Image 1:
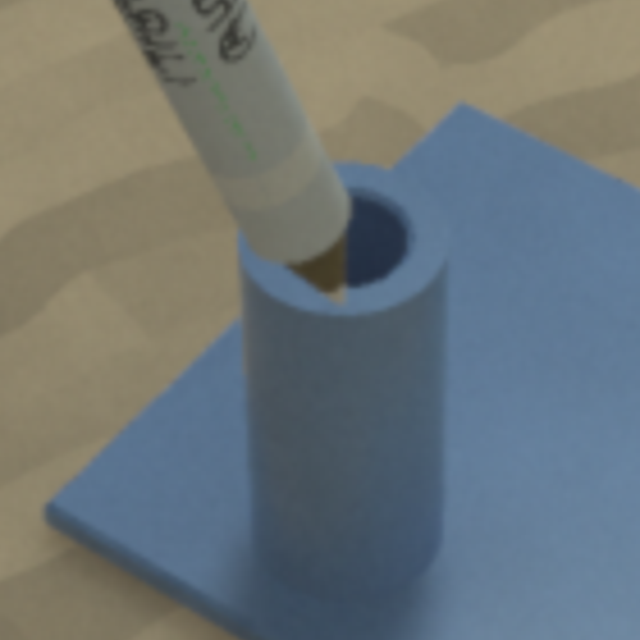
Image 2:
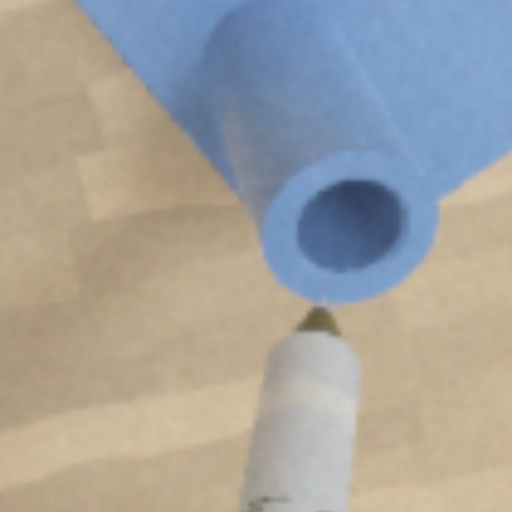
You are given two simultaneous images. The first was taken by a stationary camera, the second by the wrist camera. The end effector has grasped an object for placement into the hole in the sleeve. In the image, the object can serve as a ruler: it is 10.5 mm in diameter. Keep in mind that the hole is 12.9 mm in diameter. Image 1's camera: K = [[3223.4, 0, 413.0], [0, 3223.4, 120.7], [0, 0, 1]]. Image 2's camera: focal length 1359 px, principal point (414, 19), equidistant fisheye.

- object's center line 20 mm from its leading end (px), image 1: (273, 174)
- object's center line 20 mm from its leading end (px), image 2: (307, 407)
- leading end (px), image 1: (340, 300)
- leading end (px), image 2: (322, 302)
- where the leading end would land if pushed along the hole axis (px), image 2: (320, 296)
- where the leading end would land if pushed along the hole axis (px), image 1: (340, 308)
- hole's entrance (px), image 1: (343, 236)
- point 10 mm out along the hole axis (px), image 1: (342, 165)
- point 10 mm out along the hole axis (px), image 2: (374, 278)
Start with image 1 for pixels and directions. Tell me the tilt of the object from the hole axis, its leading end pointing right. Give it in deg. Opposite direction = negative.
18
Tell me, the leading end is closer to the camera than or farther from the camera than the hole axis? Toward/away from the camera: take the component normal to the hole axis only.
closer
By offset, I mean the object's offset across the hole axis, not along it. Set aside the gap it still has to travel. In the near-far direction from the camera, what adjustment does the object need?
Move it farther from the camera.
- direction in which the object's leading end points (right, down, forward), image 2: [0.03, -0.38, 0.92]
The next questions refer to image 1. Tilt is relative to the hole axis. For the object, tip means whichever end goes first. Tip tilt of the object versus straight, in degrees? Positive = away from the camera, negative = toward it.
+5°
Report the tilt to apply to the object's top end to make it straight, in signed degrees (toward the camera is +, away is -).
-5°
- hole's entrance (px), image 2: (351, 229)
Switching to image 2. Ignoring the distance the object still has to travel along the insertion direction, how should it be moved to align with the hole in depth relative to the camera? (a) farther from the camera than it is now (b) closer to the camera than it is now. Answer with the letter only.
b
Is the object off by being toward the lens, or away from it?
Away from the lens, 7 mm.
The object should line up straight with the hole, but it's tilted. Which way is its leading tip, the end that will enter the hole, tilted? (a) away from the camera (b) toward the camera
a
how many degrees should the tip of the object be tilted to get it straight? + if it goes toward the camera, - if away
+8°
